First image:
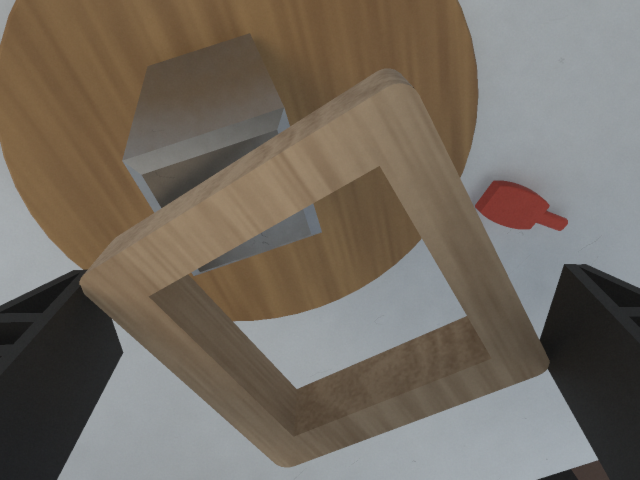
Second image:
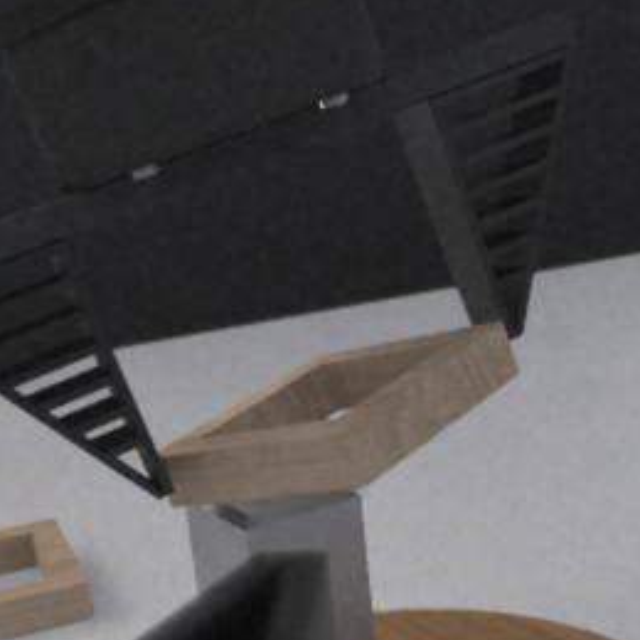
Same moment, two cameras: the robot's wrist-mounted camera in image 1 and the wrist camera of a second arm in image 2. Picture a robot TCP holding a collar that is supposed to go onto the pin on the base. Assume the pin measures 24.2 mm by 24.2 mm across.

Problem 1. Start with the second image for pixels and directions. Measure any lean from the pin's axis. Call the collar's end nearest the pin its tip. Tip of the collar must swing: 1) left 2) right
1
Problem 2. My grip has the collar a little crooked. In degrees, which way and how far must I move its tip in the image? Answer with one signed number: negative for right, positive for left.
15°
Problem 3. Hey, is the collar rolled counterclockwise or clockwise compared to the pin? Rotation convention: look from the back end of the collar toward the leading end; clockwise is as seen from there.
counterclockwise
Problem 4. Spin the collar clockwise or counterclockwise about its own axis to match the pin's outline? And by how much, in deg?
clockwise, 18 degrees
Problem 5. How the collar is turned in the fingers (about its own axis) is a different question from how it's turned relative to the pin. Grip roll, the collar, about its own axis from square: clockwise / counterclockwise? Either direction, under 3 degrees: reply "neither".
counterclockwise
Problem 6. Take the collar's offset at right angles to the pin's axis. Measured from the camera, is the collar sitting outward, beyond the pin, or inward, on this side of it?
Inward
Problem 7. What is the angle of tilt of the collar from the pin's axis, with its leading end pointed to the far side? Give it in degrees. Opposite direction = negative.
-4
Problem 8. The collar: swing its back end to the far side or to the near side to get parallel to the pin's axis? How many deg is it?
near side, 4 degrees
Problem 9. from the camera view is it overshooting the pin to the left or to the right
to the right
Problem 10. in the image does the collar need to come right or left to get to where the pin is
left
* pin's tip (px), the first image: (235, 207)
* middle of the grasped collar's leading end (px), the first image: (327, 286)
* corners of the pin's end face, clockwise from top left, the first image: (141, 174), (277, 129), (311, 234), (199, 272)
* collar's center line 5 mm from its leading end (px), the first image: (327, 306)
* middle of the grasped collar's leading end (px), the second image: (347, 439)
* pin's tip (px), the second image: (270, 486)
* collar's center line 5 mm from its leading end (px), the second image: (337, 414)
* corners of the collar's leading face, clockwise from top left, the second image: (166, 509), (335, 400), (525, 370), (363, 489)
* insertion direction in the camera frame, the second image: [0.06, 0.94, 0.33]
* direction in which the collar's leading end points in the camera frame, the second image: [0.33, 0.90, 0.29]
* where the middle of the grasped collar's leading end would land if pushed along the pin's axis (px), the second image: (352, 490)
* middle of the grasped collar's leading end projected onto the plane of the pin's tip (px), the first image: (313, 248)
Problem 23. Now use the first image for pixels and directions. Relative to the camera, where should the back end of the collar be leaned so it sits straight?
Away from the camera
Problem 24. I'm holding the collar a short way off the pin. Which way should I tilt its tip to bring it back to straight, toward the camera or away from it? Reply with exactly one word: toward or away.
toward
